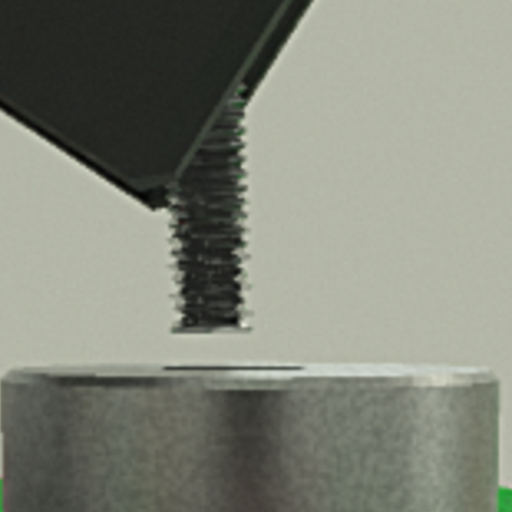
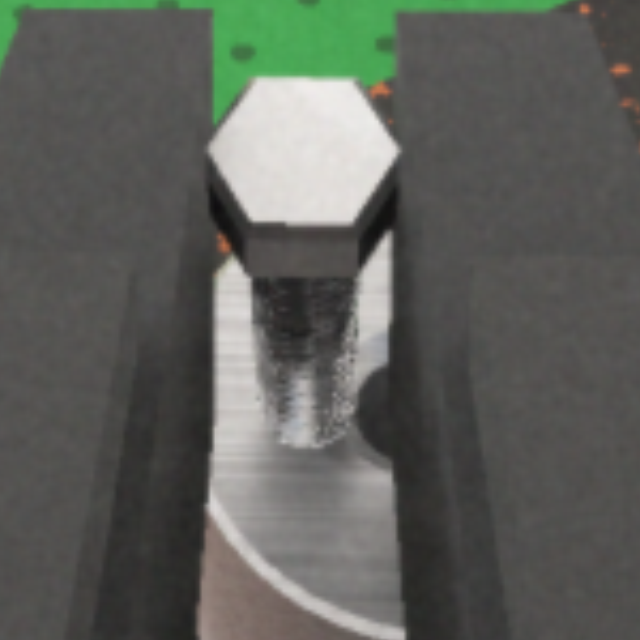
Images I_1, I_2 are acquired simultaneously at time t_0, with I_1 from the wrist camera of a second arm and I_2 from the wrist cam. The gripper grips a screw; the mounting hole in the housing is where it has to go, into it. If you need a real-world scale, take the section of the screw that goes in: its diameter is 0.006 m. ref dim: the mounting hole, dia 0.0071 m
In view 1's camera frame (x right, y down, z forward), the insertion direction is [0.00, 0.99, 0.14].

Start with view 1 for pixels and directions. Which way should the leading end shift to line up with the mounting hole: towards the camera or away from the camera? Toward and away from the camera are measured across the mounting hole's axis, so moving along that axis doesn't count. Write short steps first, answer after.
View 1: leading end at [212, 332], mounting hole at [233, 368]
View 2: leading end at [306, 403], mounting hole at [413, 399]
Let g be the gap along the axis, d the offset away from view 1's camera, and s the offset to the right in view 1
s ≈ -1.4 mm
In view 1 it looks 2.5 mm out along the axis: 1.0 g + 0.03 d = 2.5
In view 2 it looks -6.3 mm across the axis (right is positive): -0.99 d - 0.12 s = -6.3
Solving: g = 2.3 mm, d = 6.5 mm
Final answer: towards
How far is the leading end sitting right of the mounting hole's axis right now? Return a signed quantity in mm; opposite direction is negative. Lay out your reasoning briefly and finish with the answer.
Leading end at [212, 332], mounting hole at [233, 368]
Gap along the axis ≈ 2.3 mm
Pushed straight in, it lands at [212, 365]
Its miss has a component of 21.4 px left
Scale that way ≈ 14.73 px/mm
Offset = 21.4 / 14.73 = 1.5 mm
Final answer: -1.5
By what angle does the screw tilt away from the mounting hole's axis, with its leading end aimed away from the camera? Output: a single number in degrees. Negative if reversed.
-1
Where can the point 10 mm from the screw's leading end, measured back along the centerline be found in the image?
[206, 186]
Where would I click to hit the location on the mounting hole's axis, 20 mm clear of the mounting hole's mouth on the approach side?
[233, 54]
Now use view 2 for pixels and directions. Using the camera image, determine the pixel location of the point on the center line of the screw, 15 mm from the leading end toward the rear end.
[305, 282]
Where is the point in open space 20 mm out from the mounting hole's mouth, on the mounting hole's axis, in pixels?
[429, 223]
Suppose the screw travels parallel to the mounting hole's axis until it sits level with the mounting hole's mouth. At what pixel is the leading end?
[306, 421]
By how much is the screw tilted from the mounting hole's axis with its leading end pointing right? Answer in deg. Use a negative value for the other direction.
0
